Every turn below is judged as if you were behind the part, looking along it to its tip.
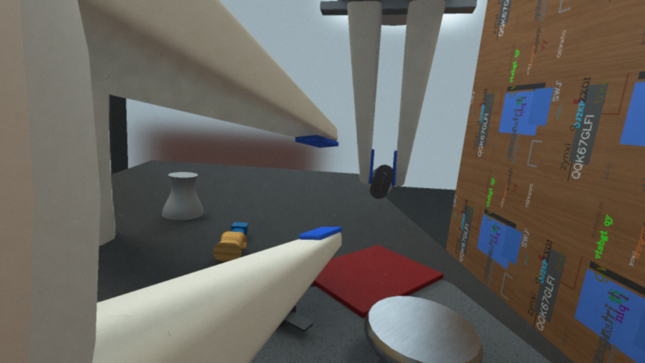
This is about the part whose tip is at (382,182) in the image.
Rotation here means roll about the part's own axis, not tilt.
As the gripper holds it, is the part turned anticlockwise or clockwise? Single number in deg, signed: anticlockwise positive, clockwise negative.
15
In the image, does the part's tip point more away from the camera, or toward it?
Toward
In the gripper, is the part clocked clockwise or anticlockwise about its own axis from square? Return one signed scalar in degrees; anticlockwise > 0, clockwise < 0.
15
